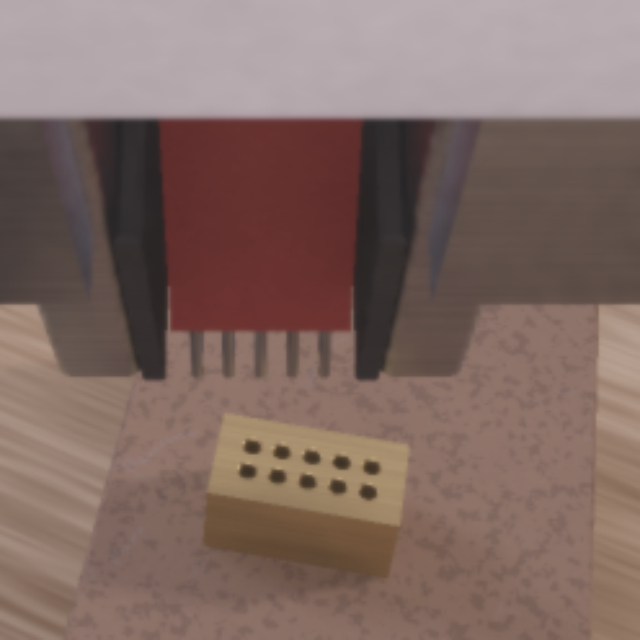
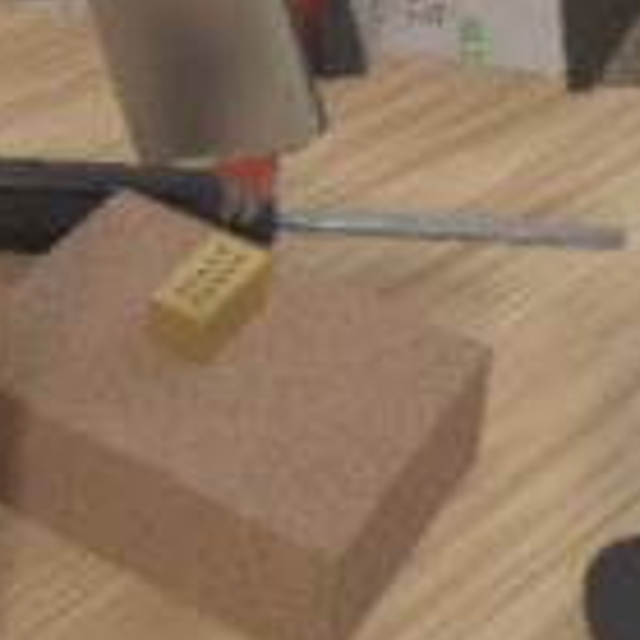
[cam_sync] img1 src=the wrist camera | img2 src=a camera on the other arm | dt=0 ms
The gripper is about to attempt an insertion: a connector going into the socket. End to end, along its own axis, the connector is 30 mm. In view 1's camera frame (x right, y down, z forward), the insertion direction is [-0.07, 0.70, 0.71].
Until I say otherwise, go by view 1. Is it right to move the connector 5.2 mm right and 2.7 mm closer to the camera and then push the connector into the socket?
Not yet. Tilt the connector's rear end 4.1 degrees right, pivoting on its tip. Turn it 9.0 degrees clockwise, as seen from its rear end. Then make that move, and slide it straight in.
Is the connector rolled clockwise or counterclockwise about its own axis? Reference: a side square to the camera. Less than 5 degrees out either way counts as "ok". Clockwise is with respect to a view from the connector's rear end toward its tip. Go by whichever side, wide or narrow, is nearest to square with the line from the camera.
ok
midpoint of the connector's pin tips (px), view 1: (260, 361)
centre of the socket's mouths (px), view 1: (310, 468)
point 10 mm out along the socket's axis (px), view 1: (321, 393)
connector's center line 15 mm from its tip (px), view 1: (260, 230)
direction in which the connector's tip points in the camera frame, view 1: [0.00, 0.71, 0.70]
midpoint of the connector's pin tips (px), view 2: (251, 200)
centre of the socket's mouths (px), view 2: (210, 275)
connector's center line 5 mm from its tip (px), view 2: (254, 167)
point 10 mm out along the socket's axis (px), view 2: (213, 213)
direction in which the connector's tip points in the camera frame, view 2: [-0.08, 0.91, 0.41]
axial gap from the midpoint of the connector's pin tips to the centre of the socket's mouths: 9.7 mm
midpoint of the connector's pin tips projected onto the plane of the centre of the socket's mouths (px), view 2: (247, 260)
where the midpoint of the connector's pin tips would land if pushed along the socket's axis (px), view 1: (252, 434)
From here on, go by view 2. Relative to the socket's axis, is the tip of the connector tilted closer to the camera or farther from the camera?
closer
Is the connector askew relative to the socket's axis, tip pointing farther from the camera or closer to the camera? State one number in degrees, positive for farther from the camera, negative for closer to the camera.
-3.5
